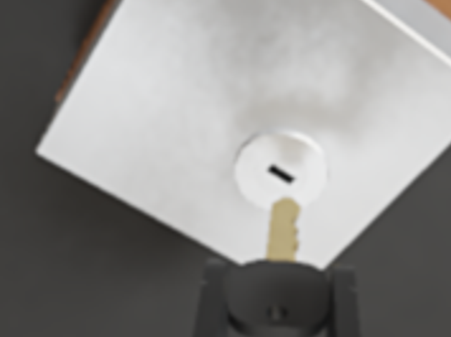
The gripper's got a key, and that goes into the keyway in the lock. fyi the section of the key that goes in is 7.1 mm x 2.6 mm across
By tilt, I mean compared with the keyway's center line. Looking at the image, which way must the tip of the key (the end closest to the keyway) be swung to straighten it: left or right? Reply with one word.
left
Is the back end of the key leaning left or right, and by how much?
Left, 2°
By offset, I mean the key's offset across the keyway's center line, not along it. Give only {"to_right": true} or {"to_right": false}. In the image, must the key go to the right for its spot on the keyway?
{"to_right": false}
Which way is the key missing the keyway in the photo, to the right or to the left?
It's missing it to the right.
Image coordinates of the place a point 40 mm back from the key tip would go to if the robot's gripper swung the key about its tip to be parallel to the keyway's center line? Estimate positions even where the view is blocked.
(282, 323)
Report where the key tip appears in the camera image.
(287, 201)
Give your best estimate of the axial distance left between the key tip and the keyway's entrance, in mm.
12 mm
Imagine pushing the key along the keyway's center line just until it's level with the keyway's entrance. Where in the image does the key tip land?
(288, 172)
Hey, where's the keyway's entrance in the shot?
(281, 174)
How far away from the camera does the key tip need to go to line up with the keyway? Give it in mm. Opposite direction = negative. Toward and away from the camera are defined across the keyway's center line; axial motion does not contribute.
1
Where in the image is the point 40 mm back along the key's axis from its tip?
(276, 320)
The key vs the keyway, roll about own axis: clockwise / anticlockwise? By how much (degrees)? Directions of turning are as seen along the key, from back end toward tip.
Anticlockwise, 33°
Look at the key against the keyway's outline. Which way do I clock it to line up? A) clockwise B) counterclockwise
A
